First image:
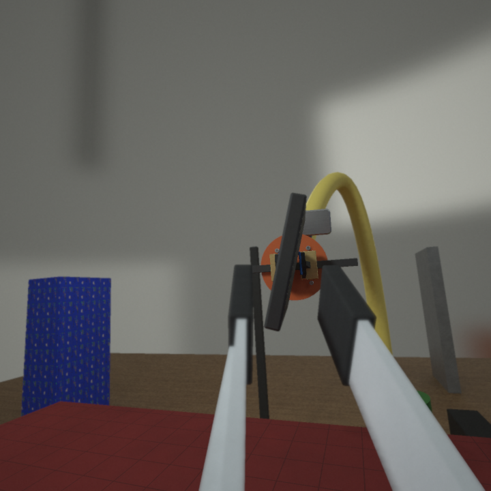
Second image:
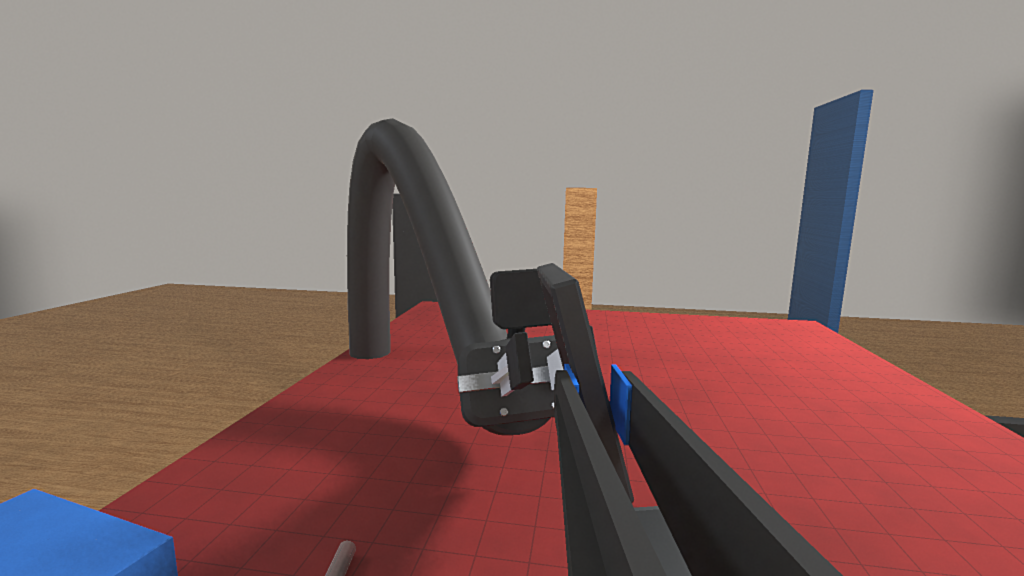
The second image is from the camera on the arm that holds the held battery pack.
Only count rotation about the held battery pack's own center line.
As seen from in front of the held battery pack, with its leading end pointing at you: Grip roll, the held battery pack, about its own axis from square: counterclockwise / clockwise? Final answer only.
Clockwise
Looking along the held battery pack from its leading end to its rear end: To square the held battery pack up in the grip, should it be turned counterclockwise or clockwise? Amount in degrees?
16.0° counterclockwise
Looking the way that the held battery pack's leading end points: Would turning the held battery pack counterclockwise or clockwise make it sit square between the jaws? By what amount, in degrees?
16.0° clockwise
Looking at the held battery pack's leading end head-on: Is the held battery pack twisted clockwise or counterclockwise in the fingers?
Clockwise
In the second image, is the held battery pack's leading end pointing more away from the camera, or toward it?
Away
